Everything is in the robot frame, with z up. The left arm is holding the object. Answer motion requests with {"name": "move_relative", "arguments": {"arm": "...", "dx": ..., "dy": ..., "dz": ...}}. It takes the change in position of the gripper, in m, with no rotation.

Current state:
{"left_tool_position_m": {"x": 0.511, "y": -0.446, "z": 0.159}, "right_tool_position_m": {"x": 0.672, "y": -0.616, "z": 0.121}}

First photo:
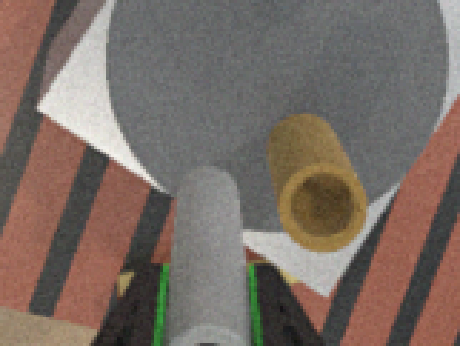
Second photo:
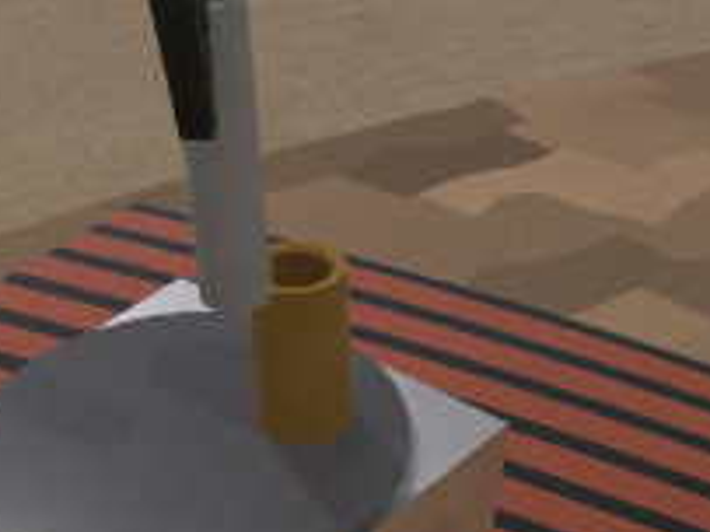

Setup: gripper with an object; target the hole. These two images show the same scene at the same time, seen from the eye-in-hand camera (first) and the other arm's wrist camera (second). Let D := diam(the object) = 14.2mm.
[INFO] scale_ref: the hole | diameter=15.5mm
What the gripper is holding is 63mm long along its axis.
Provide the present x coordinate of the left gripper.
0.511
